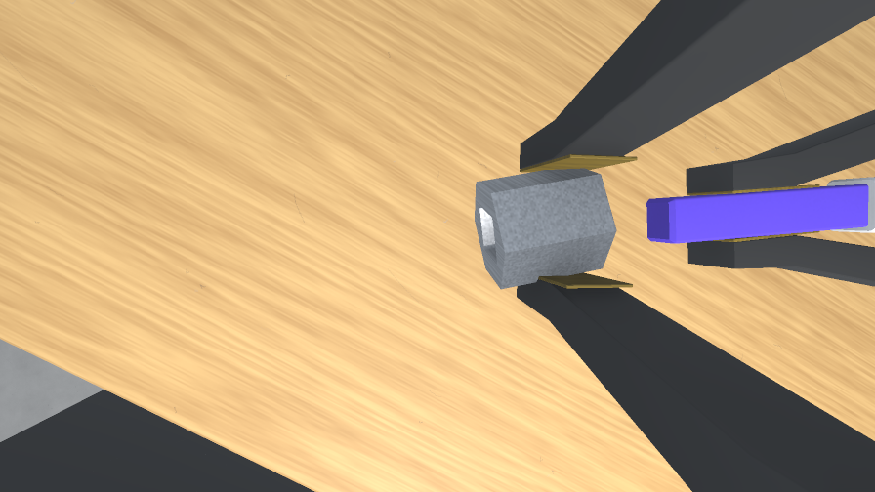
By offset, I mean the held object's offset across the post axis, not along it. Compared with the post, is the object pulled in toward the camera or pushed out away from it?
Pulled in
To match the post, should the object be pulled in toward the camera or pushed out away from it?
Pushed out
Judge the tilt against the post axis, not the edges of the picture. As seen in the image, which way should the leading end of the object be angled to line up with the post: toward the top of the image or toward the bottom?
bottom
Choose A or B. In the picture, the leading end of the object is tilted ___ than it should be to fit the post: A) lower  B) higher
B
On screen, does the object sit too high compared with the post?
Yes
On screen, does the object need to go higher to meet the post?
No
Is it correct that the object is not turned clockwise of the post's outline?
No
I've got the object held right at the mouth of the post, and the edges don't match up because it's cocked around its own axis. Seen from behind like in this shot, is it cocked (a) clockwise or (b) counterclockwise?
a
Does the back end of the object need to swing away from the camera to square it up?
No
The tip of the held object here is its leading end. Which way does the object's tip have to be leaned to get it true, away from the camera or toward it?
Away
